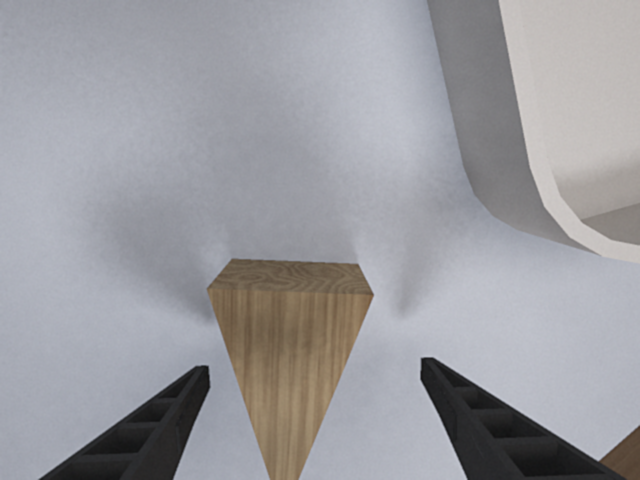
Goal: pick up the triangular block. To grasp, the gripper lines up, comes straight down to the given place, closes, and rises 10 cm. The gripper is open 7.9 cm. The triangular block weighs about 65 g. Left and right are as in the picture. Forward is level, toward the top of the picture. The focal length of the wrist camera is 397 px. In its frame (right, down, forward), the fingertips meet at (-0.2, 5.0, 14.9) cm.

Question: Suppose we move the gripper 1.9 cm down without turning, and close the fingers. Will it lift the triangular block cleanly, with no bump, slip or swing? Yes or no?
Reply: Yes

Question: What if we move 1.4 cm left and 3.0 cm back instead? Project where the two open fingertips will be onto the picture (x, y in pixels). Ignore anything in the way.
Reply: (177, 447) and (380, 439)

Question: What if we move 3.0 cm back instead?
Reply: (213, 446) and (416, 438)

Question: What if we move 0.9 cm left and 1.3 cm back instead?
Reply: (187, 408) and (395, 400)

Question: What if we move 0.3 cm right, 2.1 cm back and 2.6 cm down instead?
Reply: (233, 388) and (408, 382)
